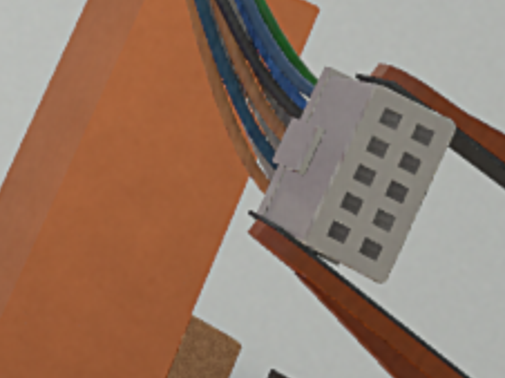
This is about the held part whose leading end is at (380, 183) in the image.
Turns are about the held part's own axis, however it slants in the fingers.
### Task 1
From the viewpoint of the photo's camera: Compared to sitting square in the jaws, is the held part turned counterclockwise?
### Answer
yes
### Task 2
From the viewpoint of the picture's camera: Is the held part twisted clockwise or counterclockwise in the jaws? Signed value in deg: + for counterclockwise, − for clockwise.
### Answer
+11.7
